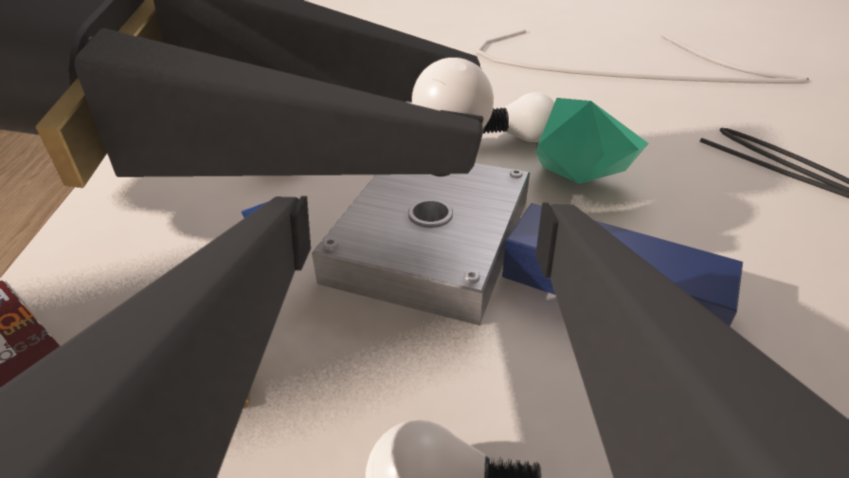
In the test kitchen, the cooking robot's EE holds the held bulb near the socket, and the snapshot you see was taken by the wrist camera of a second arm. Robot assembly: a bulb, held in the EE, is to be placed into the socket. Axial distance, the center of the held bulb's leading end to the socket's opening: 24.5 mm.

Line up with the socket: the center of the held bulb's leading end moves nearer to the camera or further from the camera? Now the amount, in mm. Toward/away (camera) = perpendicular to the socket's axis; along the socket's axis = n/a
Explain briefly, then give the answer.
Lower end at (438, 164), socket at (430, 211)
Gap along the axis ≈ 24.5 mm
Pushed straight in, it lands at (437, 216)
Its miss has a component of 5.6 px nearer to the camera
Scale that way ≈ 1.42 px/mm
Offset = 5.6 / 1.42 = 3.9 mm
Answer: Further, 3.9 mm
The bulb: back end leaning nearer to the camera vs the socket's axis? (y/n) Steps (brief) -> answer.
If it were straight, the bulb would be seen about 60° from end-on
It's seen about 45° from end-on
Its back end leans 60 - 45 = 15° nearer to the camera, so its lower end points further from the camera
Answer: Yes
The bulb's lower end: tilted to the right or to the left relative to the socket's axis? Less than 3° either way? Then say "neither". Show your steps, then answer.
Lower end at (438, 164)
30 mm back along its center line: (452, 102)
If it were straight, that would be at (439, 88)
The difference has a component of 13.2 px to the right
At about 2.93 px/mm, that's 13.2 / 2.93 = 4.5 mm
Its back end leans asin(4.5 / 30) = 9° that way, so its lower end points to the left
Answer: Left
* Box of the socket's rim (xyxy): [412, 200, 448, 221]
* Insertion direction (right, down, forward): [0.01, 0.79, 0.62]
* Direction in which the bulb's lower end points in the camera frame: [-0.14, 0.59, 0.80]
